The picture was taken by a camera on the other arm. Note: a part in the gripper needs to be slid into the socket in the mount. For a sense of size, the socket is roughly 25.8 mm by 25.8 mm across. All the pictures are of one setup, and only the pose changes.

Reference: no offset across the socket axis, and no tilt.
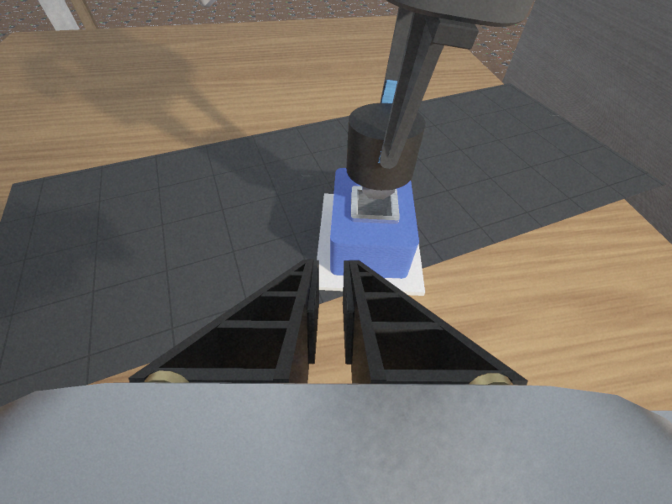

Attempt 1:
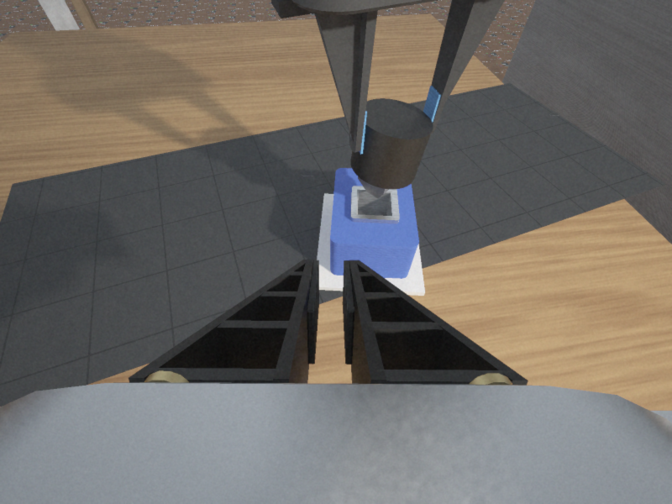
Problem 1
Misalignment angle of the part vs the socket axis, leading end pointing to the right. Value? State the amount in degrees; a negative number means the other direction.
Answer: -5

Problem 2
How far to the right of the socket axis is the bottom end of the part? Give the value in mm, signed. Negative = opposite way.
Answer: -0.1
